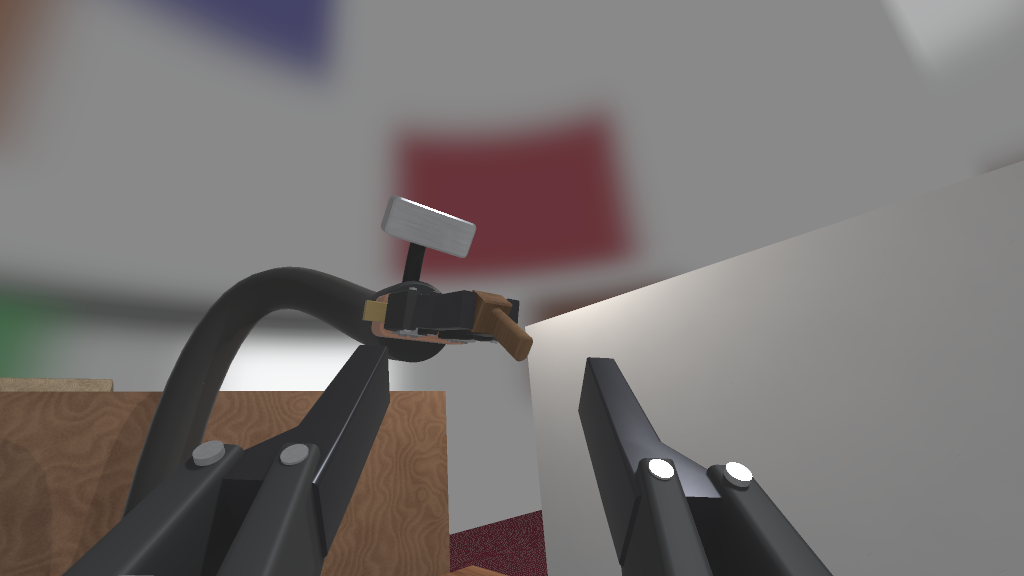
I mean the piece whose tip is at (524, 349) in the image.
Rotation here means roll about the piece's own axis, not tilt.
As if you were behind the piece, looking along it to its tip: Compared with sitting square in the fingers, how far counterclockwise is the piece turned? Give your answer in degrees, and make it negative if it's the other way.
1

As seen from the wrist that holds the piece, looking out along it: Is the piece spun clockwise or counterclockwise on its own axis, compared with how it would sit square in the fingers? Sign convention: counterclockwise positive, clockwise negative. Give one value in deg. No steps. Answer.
1
